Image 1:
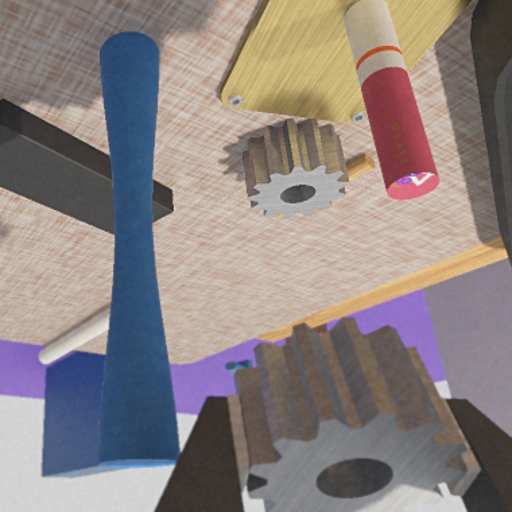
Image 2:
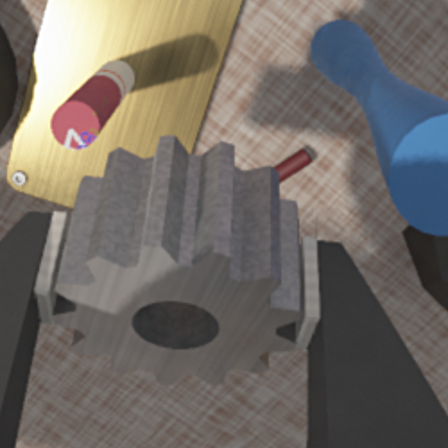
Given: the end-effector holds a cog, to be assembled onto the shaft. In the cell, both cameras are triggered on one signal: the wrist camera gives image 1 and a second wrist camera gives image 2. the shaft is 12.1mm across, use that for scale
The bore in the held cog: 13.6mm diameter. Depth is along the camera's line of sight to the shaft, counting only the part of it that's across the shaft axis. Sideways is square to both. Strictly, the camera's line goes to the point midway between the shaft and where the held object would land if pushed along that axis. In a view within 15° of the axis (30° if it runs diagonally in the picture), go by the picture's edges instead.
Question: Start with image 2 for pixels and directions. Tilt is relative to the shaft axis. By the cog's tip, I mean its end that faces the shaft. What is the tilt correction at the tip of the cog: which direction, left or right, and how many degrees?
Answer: Right, 11°

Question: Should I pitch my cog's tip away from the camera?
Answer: Yes.

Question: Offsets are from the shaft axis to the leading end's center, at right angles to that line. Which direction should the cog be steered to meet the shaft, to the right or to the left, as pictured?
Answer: It should be steered to the left.
